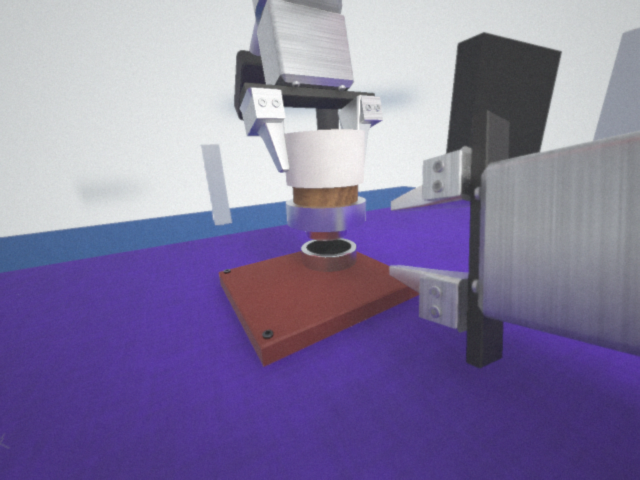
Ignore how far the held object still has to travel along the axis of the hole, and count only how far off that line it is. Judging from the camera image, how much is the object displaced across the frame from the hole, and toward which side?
1.4 mm toward the left
